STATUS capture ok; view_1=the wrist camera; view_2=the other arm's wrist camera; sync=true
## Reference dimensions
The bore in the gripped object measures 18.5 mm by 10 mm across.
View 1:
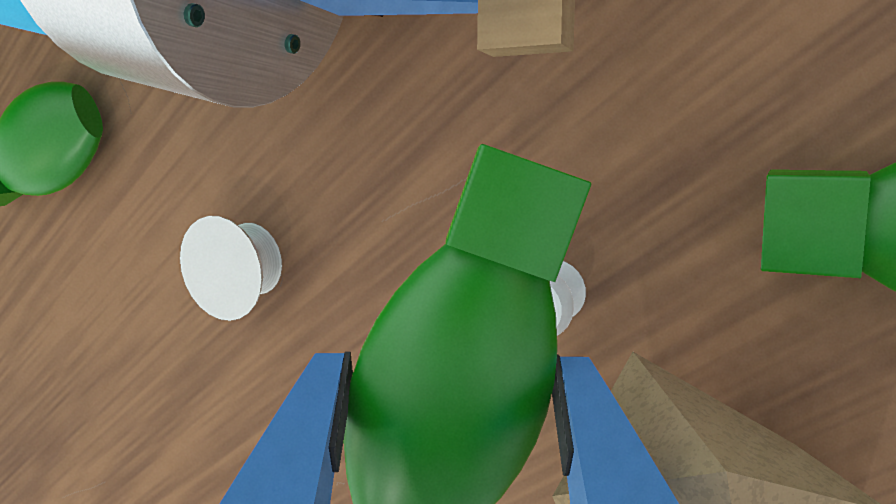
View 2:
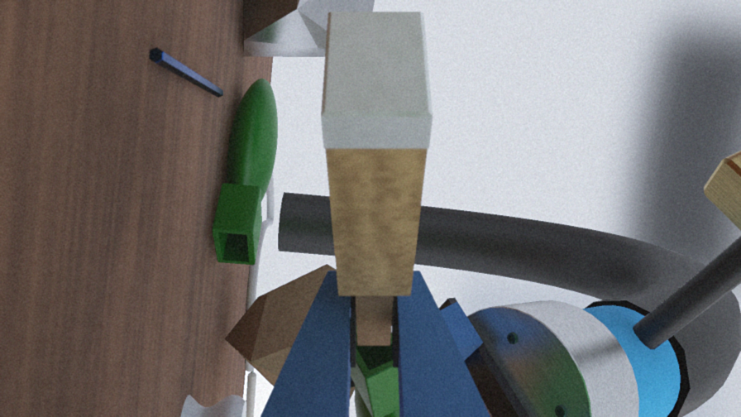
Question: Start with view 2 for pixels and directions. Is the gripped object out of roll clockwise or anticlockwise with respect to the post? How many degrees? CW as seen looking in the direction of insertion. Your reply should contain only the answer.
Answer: Clockwise, 25 deg

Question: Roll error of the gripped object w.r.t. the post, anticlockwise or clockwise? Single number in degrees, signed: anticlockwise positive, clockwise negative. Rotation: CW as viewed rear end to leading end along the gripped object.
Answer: -25

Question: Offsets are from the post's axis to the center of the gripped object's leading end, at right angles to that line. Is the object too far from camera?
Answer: Yes

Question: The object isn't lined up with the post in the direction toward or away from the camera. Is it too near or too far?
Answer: Too far

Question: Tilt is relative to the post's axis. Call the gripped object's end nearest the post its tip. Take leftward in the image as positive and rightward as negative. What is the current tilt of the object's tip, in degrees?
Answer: 8°

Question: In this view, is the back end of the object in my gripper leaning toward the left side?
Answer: No

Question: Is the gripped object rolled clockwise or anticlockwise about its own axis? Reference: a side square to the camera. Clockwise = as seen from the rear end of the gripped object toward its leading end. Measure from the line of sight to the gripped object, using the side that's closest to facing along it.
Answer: Clockwise

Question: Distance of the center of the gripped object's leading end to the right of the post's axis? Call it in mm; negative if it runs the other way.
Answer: -0.5

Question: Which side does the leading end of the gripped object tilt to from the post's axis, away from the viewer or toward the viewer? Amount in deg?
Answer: Away, 17 deg

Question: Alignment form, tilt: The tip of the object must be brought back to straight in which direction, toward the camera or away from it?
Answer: The tip must be brought back 17° toward the camera.
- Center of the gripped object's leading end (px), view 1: x=533, y=163
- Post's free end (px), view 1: x=525, y=50
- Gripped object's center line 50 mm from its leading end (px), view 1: x=450, y=392
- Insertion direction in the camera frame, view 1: [0.01, -1.00, -0.10]
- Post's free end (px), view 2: x=373, y=315
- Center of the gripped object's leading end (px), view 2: x=371, y=342
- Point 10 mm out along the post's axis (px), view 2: x=373, y=331
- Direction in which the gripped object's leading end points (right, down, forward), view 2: [-0.13, -0.80, -0.59]
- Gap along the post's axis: 22.2 mm
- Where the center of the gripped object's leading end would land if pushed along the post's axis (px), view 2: x=371, y=309
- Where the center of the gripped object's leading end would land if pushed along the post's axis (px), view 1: x=535, y=50

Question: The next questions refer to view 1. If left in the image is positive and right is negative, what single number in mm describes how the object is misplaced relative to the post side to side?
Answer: -2.1 mm

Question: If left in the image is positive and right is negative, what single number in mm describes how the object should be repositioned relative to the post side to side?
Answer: +2.1 mm

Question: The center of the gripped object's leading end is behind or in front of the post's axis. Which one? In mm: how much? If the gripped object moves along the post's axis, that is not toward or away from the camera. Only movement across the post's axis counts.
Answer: In front, 0.2 mm
